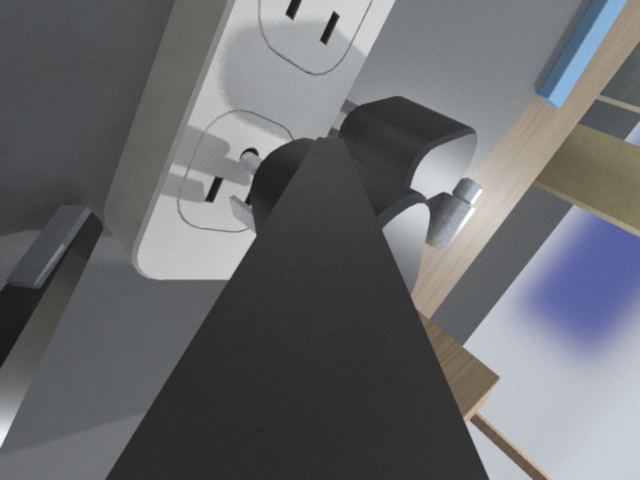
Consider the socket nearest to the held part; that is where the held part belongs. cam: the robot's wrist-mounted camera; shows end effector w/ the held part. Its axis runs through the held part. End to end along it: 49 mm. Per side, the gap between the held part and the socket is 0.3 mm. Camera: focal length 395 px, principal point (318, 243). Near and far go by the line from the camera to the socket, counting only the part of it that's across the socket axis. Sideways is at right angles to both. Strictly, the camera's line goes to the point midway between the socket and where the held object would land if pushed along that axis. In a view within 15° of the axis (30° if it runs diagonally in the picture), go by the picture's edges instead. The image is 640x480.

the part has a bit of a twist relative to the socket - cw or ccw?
ccw

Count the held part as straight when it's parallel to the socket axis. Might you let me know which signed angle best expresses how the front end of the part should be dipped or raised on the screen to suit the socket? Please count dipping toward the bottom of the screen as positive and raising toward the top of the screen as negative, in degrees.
-4.1°

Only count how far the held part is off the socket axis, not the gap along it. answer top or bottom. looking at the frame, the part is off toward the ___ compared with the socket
top
